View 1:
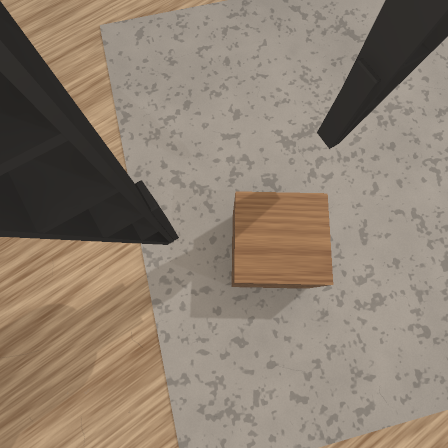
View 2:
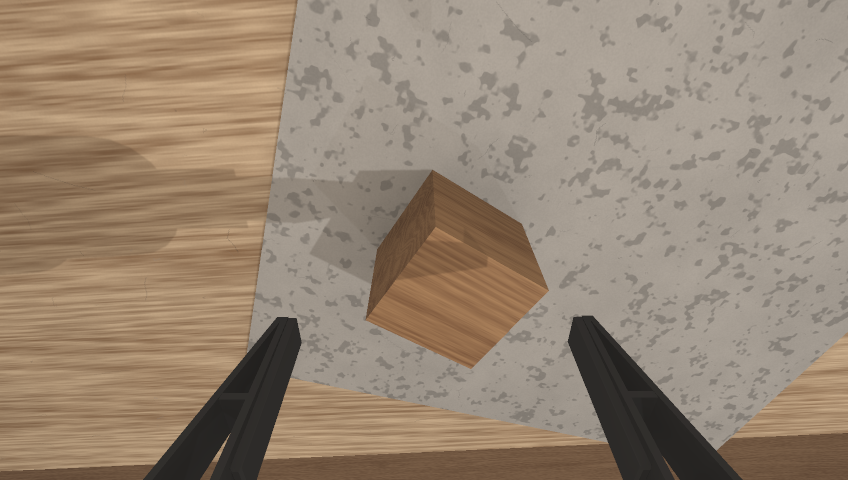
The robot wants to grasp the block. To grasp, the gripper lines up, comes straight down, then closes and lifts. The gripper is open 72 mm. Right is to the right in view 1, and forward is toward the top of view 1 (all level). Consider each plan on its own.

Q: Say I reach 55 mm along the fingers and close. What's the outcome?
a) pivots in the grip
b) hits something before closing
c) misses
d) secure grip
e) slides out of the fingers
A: e

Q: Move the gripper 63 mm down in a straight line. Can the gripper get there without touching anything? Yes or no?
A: Yes

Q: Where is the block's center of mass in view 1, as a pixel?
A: [274, 244]

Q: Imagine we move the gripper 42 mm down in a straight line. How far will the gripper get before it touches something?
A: All the way

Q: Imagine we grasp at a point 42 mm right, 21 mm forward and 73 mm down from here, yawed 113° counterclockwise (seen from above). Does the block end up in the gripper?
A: No.

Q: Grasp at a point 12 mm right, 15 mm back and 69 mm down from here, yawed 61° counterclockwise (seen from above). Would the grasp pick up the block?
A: Yes

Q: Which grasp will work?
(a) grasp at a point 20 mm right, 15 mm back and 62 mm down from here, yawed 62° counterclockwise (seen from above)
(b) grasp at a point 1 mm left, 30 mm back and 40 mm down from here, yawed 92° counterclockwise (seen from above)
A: (a)

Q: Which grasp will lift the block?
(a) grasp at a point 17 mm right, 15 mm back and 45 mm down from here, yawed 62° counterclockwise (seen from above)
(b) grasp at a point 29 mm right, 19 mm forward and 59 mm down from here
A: (a)

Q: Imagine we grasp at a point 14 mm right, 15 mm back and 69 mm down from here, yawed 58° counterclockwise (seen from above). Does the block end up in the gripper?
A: Yes

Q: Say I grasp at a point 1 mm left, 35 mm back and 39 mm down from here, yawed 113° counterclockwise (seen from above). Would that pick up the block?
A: No.

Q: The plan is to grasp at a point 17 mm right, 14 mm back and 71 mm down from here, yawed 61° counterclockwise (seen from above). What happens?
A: It's held firmly, and lifts cleanly.
